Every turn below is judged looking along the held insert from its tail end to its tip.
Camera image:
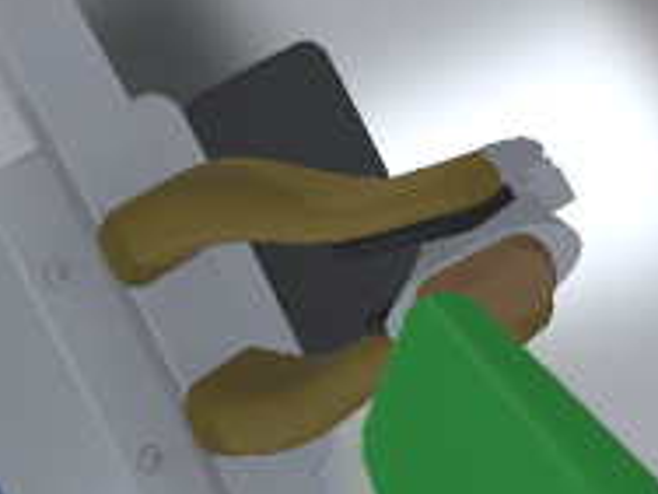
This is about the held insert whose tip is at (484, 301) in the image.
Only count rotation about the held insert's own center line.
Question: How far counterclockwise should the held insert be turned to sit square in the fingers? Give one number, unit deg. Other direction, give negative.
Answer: 4

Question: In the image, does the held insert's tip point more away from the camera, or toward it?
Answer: Toward
